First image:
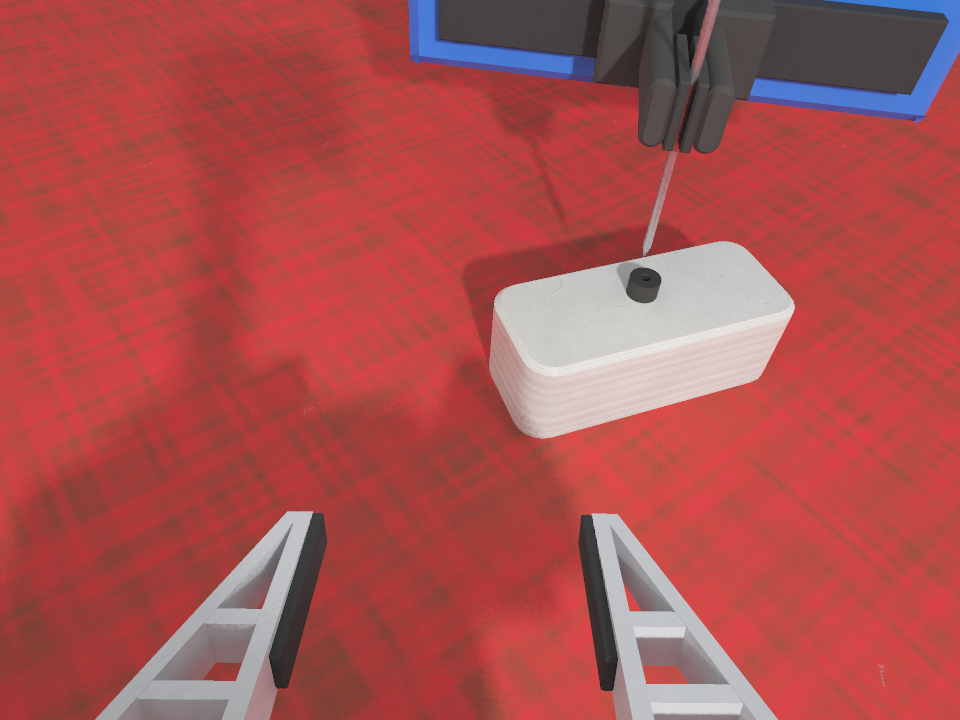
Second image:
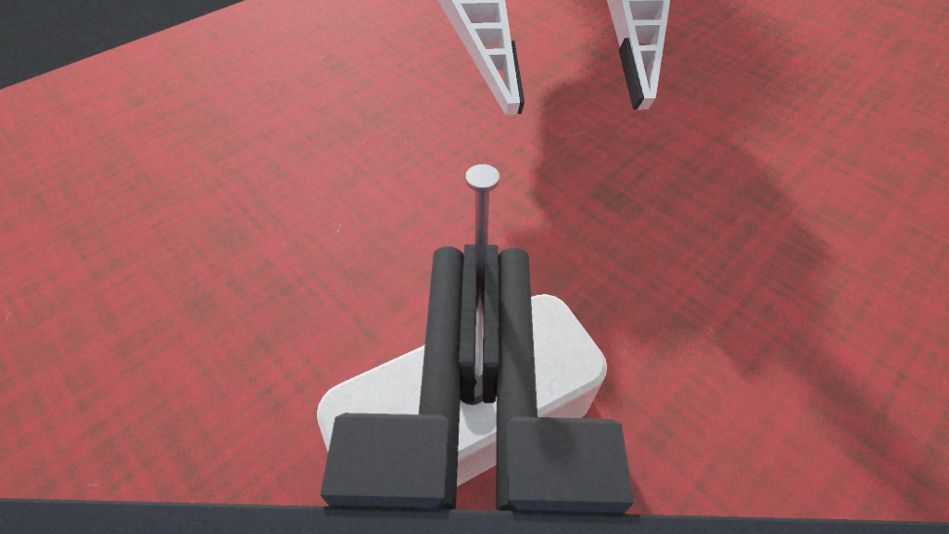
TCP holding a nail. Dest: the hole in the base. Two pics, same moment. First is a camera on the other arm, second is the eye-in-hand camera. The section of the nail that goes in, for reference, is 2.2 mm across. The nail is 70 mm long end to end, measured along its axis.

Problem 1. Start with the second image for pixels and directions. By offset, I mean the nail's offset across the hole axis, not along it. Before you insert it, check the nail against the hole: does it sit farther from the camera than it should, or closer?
Closer
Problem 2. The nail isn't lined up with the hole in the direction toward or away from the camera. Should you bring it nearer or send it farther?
Farther
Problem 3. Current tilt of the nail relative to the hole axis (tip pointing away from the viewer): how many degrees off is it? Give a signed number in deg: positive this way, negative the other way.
0
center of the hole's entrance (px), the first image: (645, 277)
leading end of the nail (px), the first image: (644, 256)
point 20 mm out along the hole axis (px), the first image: (663, 216)
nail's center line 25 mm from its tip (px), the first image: (666, 174)
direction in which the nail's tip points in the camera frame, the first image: [-0.05, 0.67, 0.74]
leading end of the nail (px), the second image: (478, 376)
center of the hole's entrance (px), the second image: (471, 382)
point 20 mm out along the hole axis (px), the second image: (471, 348)
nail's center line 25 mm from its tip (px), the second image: (479, 329)
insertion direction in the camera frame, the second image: [0.00, 0.60, 0.80]
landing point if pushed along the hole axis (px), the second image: (478, 386)
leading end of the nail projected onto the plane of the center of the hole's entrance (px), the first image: (639, 274)
